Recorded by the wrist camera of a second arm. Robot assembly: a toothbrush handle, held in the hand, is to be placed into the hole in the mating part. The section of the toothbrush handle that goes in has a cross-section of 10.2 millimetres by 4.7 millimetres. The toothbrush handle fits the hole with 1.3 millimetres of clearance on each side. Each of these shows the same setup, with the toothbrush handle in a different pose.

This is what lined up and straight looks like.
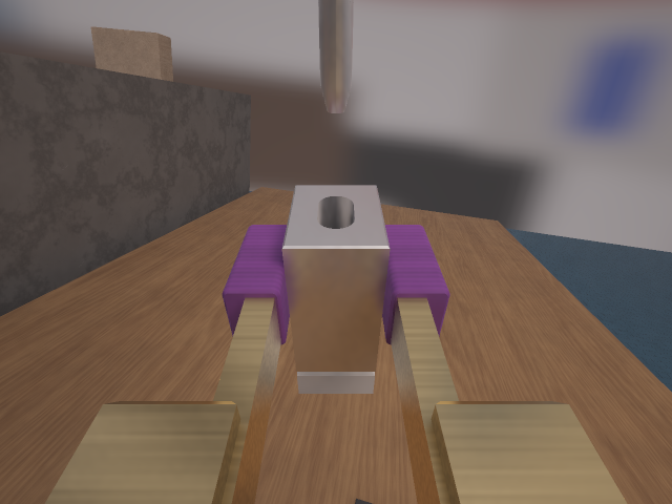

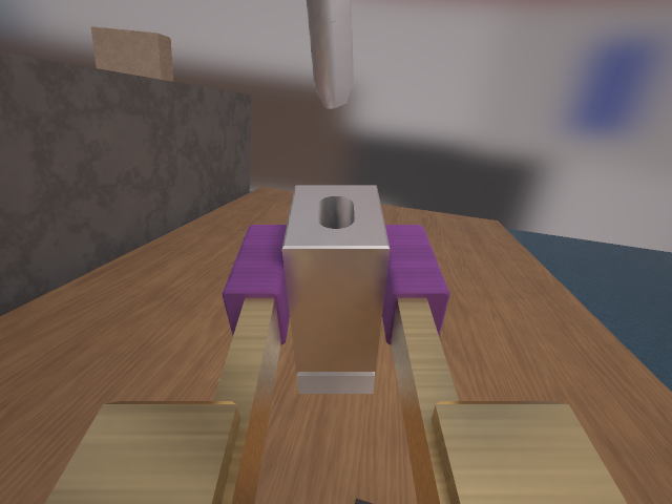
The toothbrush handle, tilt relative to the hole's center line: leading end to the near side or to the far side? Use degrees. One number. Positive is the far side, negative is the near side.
-1

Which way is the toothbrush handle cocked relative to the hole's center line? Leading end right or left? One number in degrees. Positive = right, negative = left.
4

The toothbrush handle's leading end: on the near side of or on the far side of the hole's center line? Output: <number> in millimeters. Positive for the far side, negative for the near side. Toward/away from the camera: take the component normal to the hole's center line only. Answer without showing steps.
14.6

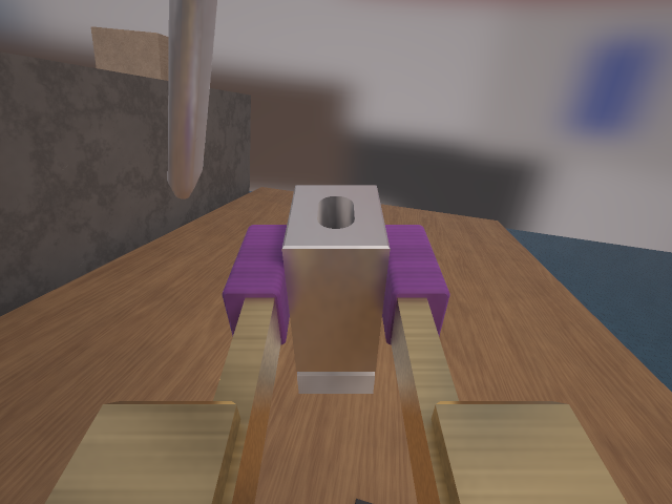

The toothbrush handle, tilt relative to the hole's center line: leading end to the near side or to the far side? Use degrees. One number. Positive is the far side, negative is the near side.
12

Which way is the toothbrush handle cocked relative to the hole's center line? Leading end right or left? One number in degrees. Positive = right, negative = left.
-17

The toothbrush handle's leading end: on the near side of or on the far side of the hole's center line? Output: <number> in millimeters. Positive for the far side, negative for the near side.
13.8

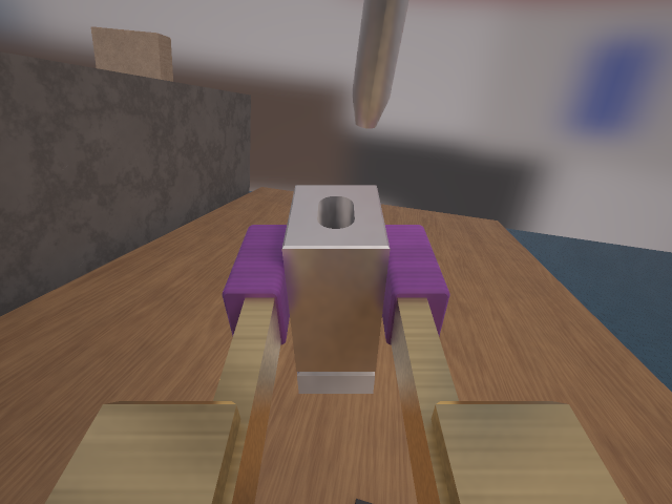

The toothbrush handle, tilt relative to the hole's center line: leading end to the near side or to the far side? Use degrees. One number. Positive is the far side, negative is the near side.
4

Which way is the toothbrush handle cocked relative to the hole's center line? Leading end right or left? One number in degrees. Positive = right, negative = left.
-6

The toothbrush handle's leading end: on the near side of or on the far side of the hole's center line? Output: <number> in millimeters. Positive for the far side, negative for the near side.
-10.8
